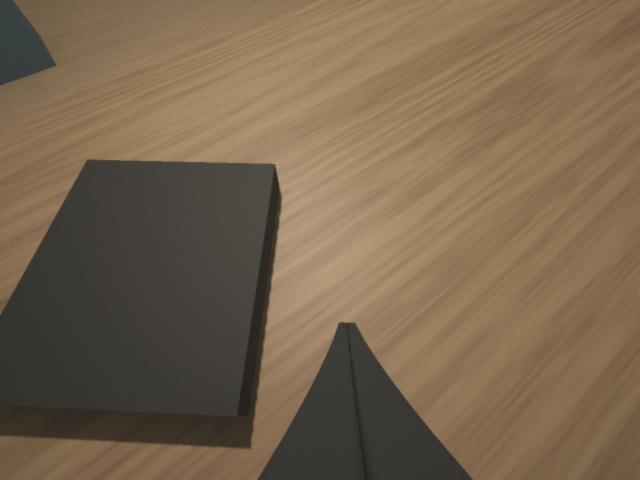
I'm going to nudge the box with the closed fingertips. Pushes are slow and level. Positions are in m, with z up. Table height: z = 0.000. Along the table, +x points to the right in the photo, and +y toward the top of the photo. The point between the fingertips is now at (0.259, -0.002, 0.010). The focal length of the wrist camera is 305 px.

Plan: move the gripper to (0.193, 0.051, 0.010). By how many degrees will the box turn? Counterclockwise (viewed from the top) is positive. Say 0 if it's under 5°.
13
